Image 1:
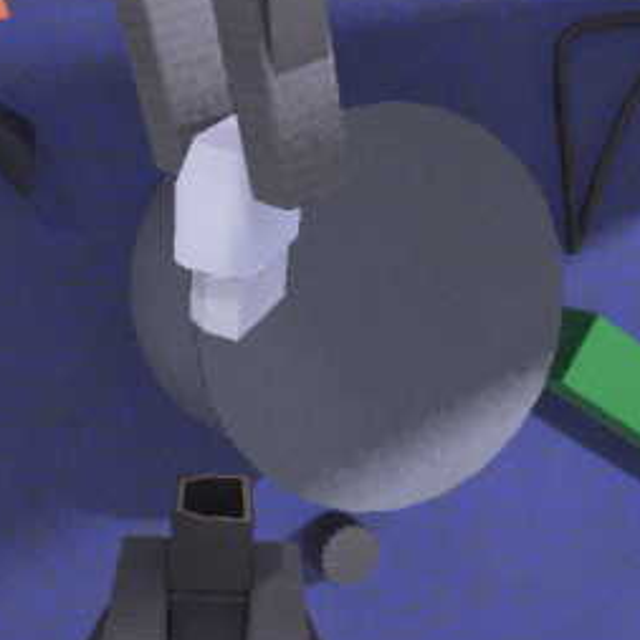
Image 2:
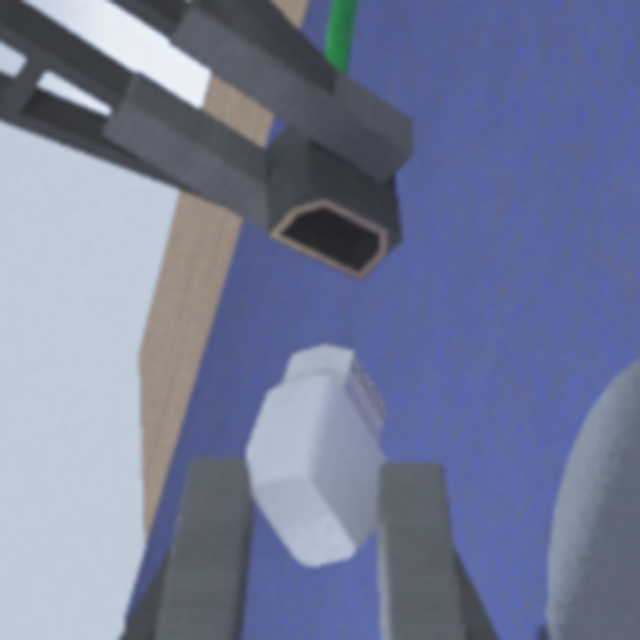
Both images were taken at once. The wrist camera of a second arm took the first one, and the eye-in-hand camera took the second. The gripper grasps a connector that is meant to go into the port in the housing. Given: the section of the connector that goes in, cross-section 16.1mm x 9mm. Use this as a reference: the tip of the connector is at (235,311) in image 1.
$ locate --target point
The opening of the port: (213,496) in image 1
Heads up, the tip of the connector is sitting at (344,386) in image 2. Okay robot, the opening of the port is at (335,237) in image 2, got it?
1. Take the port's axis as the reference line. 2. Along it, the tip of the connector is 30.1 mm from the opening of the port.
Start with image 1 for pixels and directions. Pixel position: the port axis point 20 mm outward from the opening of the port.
(220,376)

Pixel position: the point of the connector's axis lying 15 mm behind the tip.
(239,219)

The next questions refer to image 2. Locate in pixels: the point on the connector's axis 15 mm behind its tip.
(324,454)

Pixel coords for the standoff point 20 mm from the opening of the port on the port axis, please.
(341,326)

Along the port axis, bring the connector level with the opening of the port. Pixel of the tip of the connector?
(335,246)

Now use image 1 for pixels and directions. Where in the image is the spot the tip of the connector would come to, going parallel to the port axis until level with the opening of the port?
(224,494)

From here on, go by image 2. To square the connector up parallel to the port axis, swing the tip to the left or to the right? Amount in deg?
13 degrees left

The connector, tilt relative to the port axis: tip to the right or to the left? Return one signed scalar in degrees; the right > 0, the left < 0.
13

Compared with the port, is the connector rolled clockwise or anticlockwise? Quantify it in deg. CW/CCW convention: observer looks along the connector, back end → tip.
26 degrees clockwise

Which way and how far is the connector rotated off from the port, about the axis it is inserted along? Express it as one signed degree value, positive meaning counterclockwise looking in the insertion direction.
-26°

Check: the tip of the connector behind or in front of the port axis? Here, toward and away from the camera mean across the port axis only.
Behind

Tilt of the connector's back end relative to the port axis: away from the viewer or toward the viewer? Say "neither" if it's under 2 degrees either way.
Toward

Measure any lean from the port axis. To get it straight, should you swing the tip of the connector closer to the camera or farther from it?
closer

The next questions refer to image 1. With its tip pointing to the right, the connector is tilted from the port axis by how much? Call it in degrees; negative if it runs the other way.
0

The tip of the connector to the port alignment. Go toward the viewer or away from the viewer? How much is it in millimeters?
1 mm toward

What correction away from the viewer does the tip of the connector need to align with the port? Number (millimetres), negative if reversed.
-1
